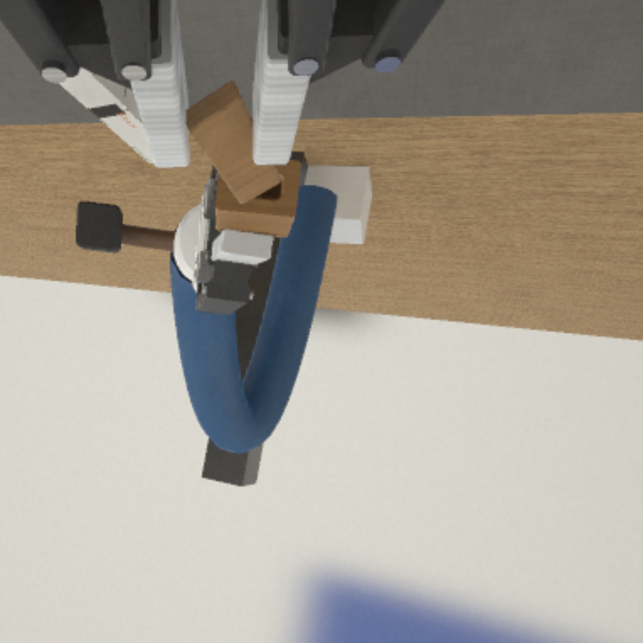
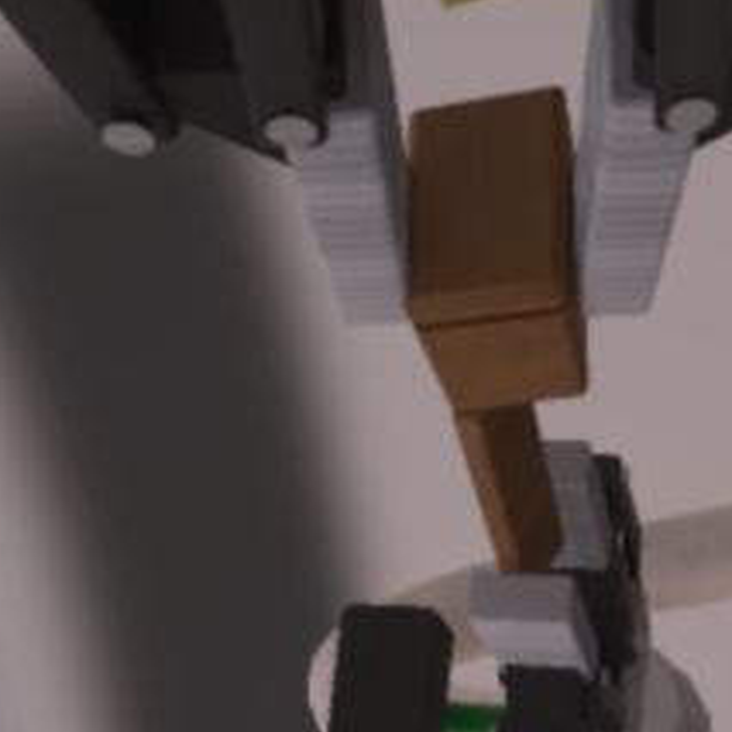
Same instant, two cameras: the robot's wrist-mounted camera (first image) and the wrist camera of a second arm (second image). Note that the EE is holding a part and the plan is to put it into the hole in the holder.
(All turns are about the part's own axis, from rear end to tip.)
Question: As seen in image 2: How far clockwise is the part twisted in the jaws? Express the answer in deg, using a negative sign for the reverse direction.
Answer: 21

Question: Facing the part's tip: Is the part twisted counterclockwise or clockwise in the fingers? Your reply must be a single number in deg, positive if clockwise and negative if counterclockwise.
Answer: 21
